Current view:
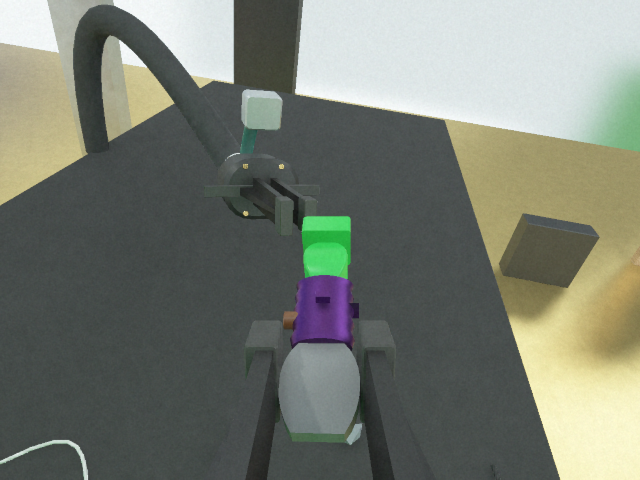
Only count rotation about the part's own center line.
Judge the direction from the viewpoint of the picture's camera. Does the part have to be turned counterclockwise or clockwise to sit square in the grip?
Clockwise
